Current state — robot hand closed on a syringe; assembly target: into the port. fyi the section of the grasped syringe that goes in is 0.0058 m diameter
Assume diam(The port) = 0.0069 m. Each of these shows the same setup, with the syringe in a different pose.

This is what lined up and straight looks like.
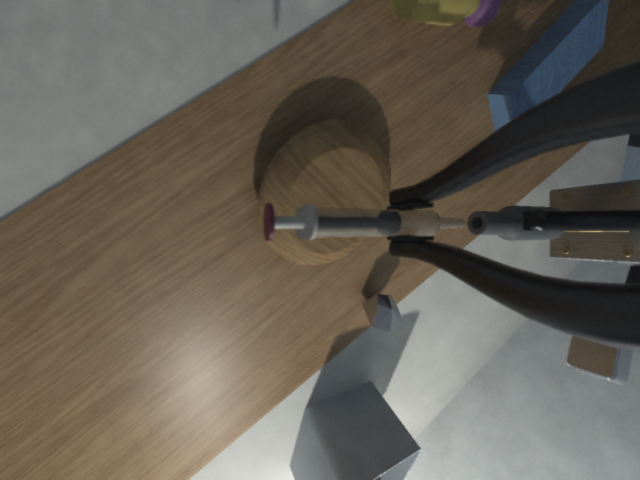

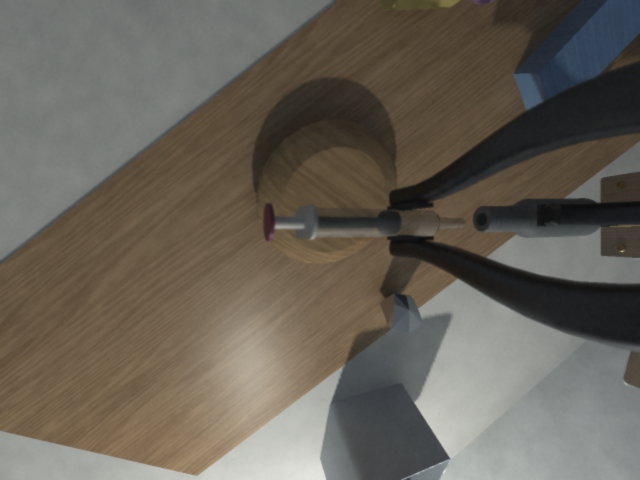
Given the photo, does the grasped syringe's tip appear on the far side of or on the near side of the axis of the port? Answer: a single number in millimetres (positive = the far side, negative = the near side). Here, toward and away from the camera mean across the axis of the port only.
9.3
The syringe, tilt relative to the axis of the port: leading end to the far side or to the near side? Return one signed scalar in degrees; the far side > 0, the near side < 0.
11
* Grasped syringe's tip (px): (461, 223)
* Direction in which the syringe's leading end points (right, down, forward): [0.93, -0.02, 0.38]

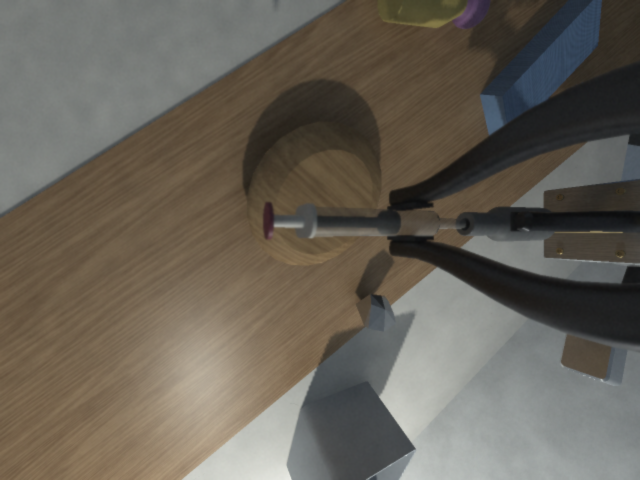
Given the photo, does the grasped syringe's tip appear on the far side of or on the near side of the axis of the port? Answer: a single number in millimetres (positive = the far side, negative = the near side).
-3.4
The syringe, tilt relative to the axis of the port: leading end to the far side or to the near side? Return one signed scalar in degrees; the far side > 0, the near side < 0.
0
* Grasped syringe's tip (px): (462, 223)
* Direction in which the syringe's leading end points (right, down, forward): [0.93, -0.01, 0.37]

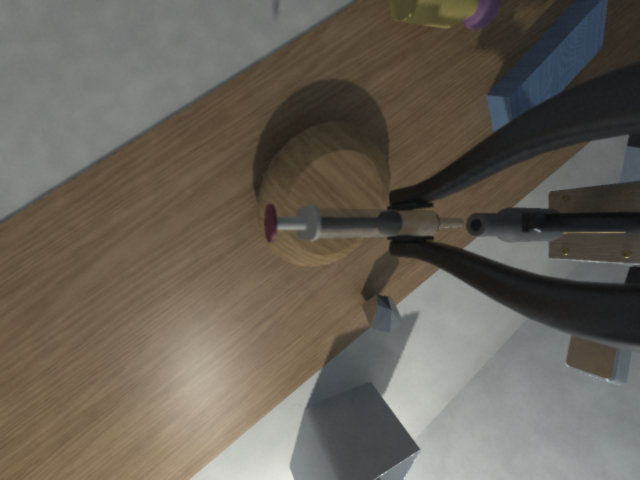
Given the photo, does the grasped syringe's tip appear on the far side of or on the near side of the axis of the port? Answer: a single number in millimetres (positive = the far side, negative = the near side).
0.7
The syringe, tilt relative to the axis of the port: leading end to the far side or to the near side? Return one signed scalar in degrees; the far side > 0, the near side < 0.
2
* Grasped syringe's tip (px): (460, 222)
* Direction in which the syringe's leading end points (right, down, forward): [0.91, -0.03, 0.41]

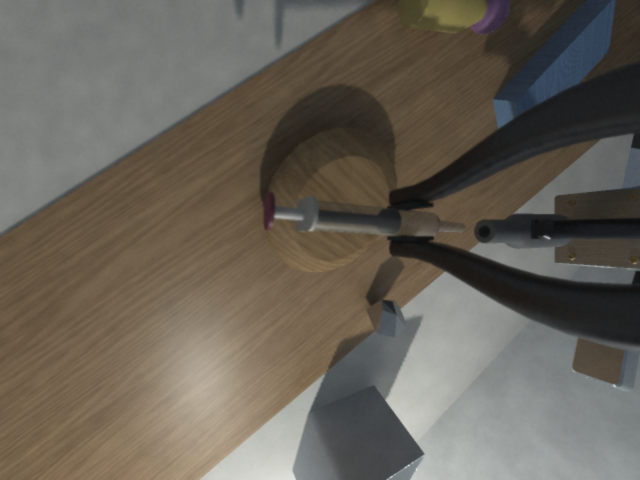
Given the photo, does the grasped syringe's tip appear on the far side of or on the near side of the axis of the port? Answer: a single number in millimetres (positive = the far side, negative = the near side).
2.2
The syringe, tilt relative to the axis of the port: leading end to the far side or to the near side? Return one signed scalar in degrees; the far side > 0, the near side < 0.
0
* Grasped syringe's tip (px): (461, 227)
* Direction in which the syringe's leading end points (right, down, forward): [0.92, 0.05, 0.38]

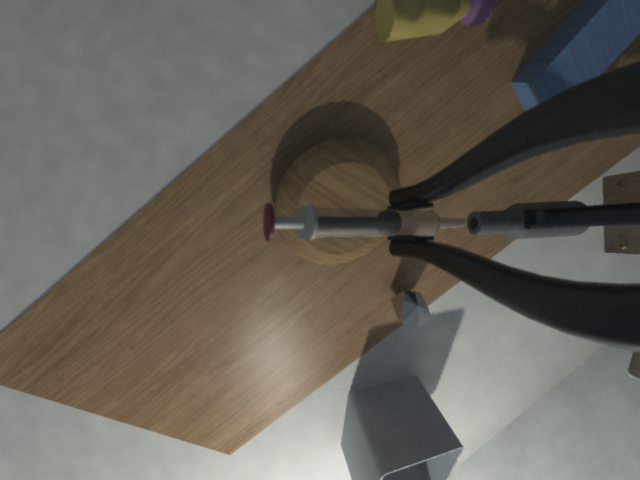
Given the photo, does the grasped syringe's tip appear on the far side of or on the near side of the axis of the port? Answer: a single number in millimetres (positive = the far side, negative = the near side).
-5.9
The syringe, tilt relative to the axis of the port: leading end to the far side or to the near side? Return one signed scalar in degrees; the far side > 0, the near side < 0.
15
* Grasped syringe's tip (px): (461, 223)
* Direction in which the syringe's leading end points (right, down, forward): [0.93, -0.02, 0.38]

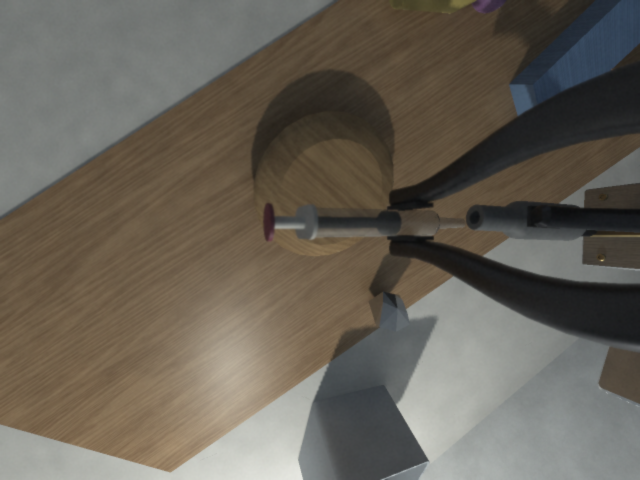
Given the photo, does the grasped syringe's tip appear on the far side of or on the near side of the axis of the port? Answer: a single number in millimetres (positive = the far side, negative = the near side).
5.2
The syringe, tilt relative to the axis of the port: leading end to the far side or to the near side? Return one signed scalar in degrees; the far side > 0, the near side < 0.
9
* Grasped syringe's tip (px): (461, 223)
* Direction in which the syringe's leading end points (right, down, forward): [0.93, -0.02, 0.38]

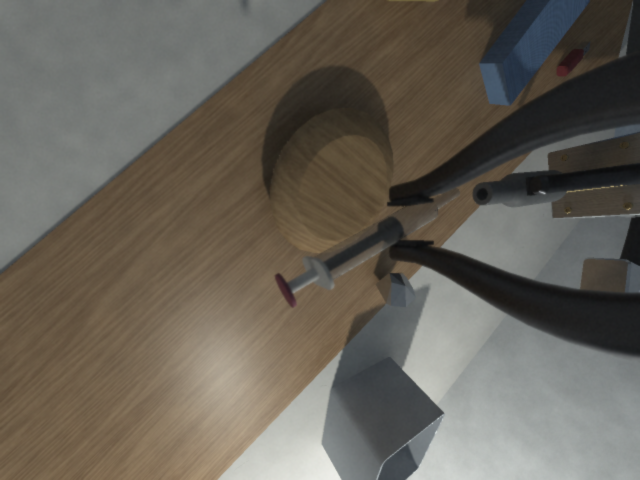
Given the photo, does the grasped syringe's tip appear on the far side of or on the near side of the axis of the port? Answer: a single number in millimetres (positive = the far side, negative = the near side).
-2.5
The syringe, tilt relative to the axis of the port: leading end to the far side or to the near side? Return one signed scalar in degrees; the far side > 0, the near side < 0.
1
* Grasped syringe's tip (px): (456, 192)
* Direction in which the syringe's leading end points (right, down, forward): [0.83, -0.44, 0.34]
